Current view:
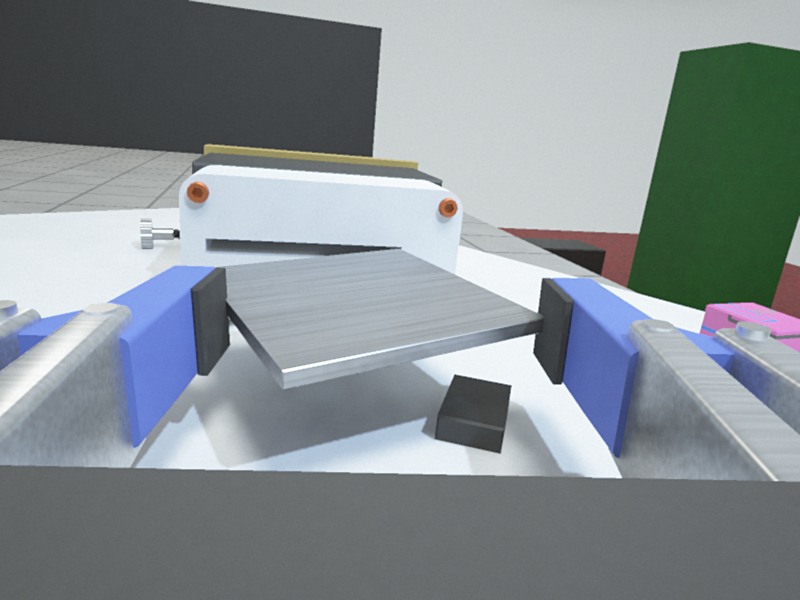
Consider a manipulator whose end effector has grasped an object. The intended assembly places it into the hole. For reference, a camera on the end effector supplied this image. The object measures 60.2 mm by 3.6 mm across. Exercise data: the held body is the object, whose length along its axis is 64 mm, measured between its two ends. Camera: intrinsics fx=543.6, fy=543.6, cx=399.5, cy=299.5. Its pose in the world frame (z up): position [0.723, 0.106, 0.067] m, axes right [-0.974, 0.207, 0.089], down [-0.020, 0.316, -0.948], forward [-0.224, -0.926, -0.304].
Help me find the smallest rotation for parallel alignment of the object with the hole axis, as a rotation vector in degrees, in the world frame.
[0, 0, -19]
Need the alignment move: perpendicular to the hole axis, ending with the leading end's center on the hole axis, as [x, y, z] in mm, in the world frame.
[0.0, 0.0, -0.2]
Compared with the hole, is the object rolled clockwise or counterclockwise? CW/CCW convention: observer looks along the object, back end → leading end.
counterclockwise
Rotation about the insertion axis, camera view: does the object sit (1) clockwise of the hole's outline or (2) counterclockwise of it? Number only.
2
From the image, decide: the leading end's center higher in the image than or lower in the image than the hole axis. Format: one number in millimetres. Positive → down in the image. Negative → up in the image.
0
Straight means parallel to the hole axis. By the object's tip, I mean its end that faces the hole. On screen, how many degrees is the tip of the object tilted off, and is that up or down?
2°, up
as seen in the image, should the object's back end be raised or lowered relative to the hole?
it should be raised.
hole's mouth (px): (307, 250)
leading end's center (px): (309, 263)
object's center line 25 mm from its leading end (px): (346, 289)
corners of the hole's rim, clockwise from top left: (205, 238), (401, 246), (400, 261), (205, 253)
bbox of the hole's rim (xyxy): [205, 238, 401, 261]
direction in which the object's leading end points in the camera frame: [-0.51, -0.31, 0.80]
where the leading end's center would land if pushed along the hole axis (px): (307, 249)
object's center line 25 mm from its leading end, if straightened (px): (314, 289)
